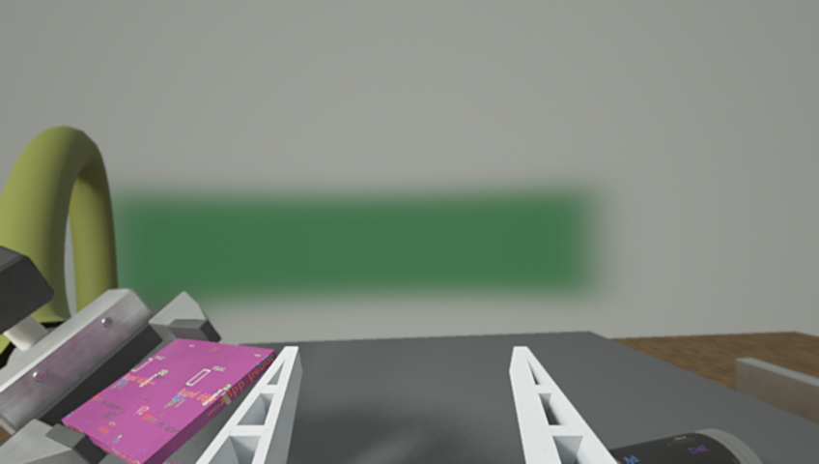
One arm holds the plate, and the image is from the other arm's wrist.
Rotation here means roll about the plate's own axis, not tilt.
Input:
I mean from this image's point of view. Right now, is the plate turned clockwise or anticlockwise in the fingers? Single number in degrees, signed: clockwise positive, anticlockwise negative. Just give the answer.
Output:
8

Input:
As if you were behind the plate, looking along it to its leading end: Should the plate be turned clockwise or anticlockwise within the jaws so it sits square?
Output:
clockwise

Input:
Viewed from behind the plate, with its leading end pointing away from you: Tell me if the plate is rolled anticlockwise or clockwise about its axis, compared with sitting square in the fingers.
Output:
anticlockwise
